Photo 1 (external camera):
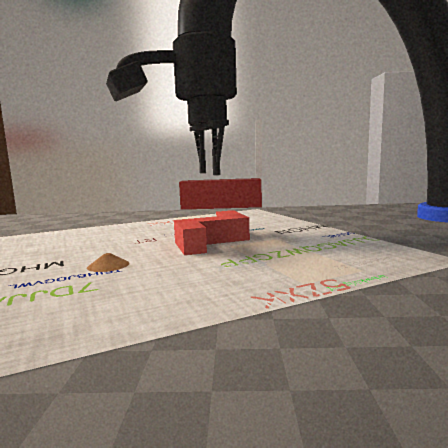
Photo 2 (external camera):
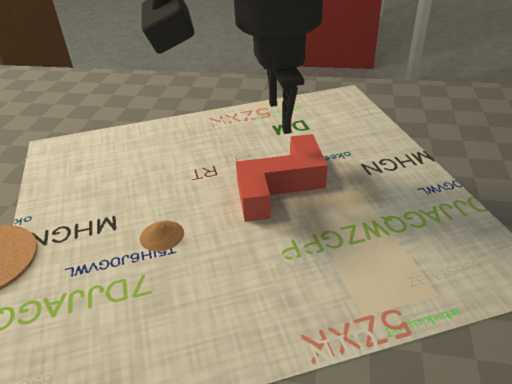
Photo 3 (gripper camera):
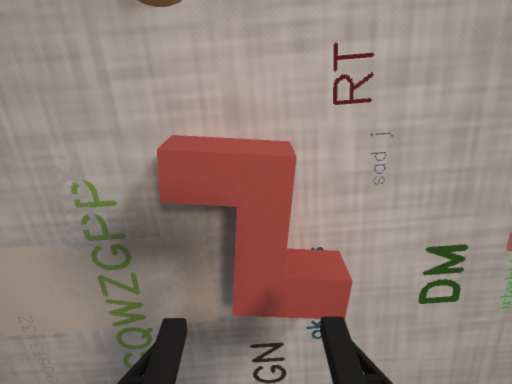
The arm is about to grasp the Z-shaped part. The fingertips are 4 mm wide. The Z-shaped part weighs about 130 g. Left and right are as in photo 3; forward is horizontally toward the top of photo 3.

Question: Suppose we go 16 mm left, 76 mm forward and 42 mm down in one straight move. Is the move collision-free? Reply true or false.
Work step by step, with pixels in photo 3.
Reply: Path of the gripper's tip: (253, 324) to (210, 90)
Height above the table: 88 mm to 46 mm
Nothing is in the way.
Answer: true
